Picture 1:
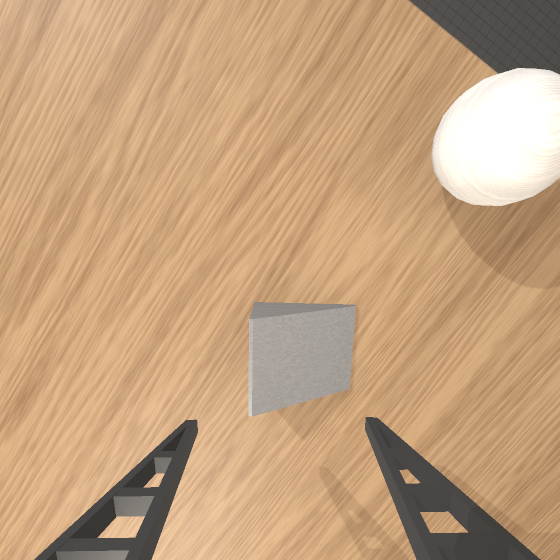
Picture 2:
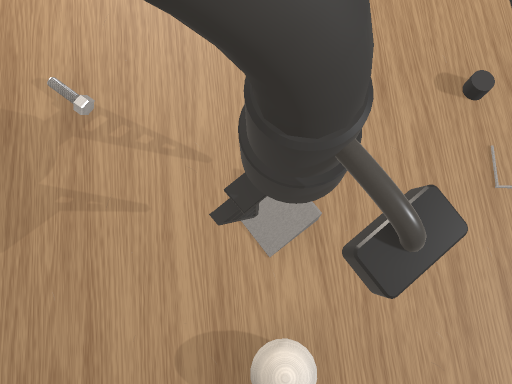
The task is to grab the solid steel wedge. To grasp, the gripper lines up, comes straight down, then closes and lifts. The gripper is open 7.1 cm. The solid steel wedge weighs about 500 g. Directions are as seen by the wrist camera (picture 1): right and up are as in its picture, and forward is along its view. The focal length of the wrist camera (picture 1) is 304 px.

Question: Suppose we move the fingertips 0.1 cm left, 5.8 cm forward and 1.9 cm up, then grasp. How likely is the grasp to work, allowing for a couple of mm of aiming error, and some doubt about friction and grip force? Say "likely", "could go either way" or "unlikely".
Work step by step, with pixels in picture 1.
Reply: Open fingertips: (221, 349) and (336, 348)
Their height above the table: 0.7 cm
Way in: a finger hits the solid steel wedge at (337, 344).
Answer: unlikely

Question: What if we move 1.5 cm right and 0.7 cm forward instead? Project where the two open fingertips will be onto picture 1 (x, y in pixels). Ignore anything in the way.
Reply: (236, 418) and (395, 416)

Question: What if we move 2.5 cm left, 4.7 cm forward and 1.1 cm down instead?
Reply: (177, 405) and (299, 403)

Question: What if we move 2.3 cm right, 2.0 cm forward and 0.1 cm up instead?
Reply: (255, 405) and (401, 403)

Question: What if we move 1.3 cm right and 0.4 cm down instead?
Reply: (228, 435) and (396, 432)
